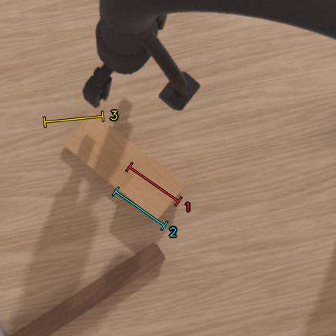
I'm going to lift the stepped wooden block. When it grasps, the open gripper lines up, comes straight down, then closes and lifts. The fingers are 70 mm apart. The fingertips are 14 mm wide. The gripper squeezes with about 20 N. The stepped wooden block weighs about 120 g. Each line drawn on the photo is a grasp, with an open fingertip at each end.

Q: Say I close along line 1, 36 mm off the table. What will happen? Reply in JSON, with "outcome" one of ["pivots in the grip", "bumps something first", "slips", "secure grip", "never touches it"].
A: {"outcome": "secure grip"}
